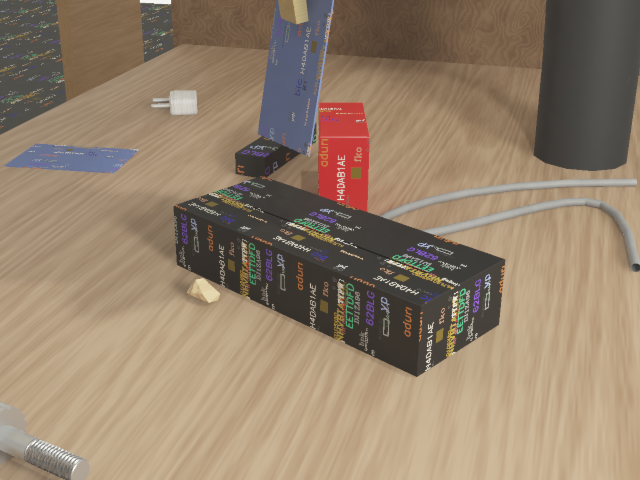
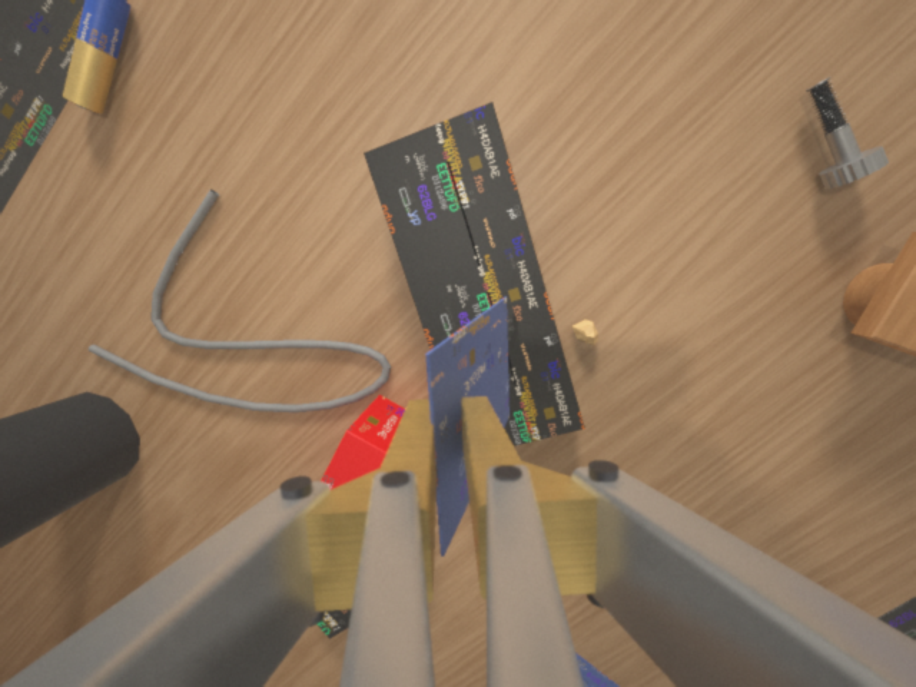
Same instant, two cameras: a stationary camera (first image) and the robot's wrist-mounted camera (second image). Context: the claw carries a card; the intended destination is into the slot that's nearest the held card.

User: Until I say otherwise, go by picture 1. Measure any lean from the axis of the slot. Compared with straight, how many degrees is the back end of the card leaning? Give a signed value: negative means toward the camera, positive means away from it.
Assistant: +8.5°
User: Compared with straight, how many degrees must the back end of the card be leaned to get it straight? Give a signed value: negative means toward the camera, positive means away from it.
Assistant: -8.5°
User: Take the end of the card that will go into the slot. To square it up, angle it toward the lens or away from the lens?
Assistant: Away from the lens
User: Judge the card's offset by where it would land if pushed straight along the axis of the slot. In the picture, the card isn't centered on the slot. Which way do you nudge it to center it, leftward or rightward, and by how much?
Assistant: Rightward, 1.6 mm
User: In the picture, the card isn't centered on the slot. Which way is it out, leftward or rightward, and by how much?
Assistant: Leftward, 1.6 mm
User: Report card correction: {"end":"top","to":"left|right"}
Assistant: {"end":"top","to":"left"}
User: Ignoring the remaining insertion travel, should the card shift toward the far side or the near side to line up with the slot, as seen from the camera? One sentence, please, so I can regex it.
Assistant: It should shift toward the far side.
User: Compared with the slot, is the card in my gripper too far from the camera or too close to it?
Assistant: It's too close to the camera.
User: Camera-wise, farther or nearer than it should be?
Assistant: Nearer
